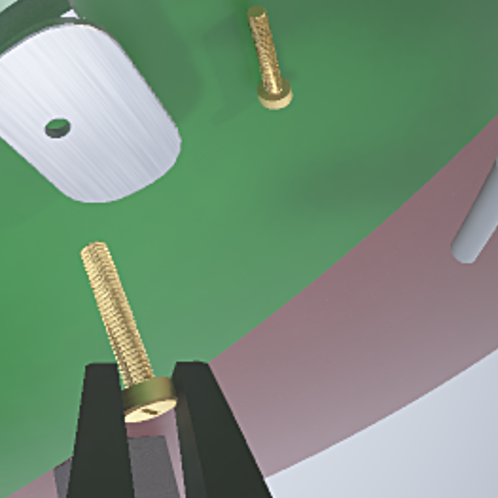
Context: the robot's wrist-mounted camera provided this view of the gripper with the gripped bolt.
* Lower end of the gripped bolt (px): (93, 249)
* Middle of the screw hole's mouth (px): (57, 128)
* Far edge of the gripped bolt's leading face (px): (95, 256)
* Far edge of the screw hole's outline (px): (60, 137)
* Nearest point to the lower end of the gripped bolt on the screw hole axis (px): (92, 258)
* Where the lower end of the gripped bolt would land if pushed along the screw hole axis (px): (58, 118)
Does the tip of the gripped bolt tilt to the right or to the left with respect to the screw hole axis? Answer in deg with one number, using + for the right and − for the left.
-4
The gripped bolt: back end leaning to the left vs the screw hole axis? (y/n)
No
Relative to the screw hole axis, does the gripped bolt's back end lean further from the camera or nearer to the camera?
Further
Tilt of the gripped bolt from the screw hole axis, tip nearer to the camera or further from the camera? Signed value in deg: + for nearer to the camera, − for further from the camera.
+3
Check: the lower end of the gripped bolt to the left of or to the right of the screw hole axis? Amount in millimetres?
0.6 mm right
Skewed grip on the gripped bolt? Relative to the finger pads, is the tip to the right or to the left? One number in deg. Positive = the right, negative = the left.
-14
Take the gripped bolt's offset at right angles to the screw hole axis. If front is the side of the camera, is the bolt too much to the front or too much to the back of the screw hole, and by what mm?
Too much to the front, 2.7 mm.
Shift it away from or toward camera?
Away
